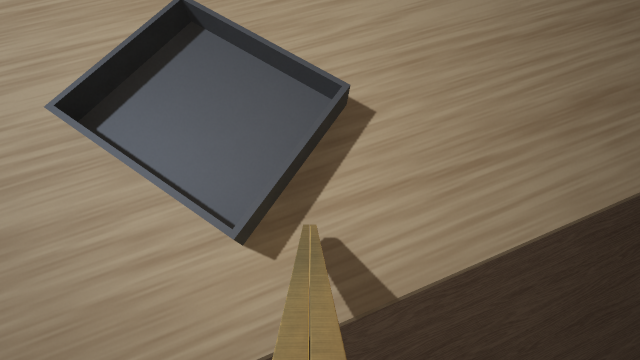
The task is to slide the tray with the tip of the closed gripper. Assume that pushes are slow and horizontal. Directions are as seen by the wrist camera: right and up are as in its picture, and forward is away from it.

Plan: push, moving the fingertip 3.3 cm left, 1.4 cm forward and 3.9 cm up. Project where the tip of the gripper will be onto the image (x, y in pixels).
(258, 166)

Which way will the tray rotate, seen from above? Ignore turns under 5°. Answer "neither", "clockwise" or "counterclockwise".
neither

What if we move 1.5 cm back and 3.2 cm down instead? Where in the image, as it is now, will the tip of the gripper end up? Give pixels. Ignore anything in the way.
(308, 299)

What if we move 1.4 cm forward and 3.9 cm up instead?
(310, 166)
